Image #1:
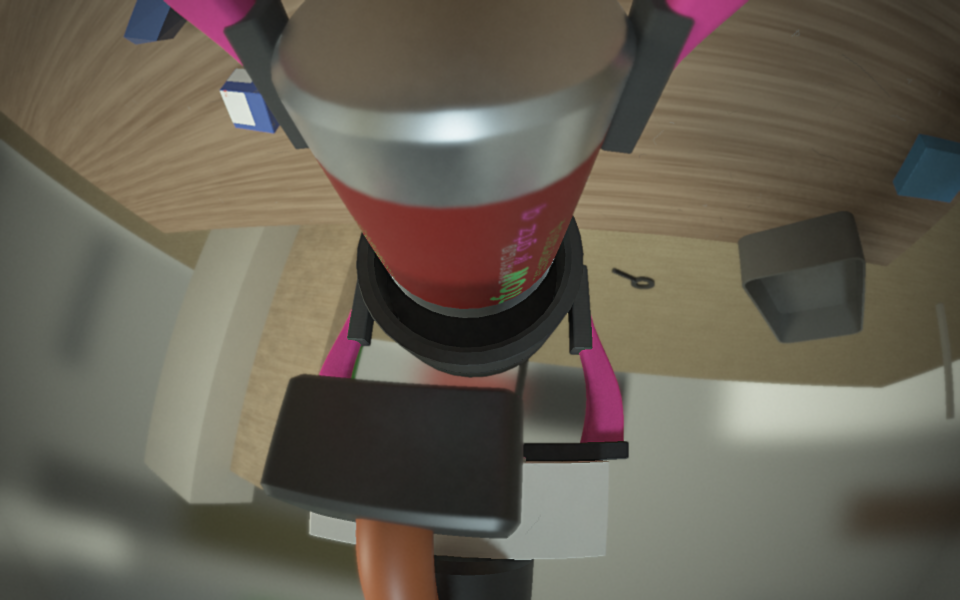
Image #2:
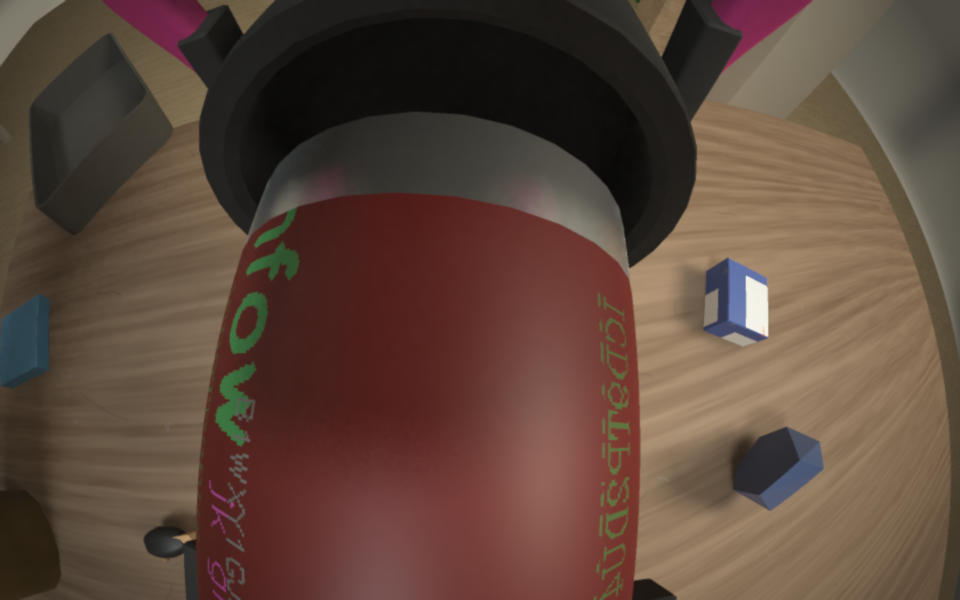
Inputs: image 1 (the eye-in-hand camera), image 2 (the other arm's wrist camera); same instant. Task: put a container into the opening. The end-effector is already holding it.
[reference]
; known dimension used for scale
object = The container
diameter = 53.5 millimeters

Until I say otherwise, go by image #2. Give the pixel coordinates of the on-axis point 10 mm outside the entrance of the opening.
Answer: (433, 281)

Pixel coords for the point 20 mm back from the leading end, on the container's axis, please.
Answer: (427, 369)

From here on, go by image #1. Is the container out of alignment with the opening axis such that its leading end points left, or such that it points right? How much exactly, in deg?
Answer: 1° left

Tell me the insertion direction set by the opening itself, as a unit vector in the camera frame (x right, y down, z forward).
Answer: [0.03, 0.28, 0.96]

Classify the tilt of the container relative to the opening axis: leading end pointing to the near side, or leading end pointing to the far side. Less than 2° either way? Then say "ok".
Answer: ok

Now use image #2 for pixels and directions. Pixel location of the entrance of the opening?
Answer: (439, 218)

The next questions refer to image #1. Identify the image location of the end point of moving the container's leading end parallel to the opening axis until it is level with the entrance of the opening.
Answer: (469, 236)

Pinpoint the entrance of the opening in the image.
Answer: (468, 248)

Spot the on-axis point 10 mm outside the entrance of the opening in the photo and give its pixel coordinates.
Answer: (466, 233)

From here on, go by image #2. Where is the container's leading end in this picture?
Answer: (440, 239)

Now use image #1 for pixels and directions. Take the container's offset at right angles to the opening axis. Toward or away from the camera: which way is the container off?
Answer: Away from the camera

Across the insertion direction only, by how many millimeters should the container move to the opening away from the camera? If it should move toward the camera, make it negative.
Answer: -4.1 mm

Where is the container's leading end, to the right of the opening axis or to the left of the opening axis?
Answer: Right

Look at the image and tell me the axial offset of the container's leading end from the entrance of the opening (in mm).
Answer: 0.9

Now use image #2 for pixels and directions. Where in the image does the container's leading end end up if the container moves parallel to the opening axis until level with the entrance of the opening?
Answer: (441, 234)

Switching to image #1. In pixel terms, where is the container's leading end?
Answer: (469, 234)
